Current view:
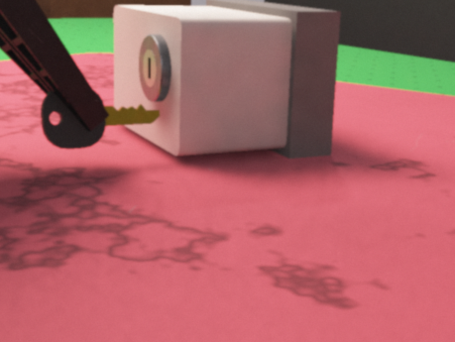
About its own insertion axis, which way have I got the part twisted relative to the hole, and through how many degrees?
Counterclockwise, through 12 degrees.

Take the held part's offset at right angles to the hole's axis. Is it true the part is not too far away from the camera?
Yes

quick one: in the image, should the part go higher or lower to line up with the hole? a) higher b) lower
a

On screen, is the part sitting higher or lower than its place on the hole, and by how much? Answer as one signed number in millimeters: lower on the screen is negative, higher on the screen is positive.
-15 mm

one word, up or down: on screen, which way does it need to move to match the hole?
up
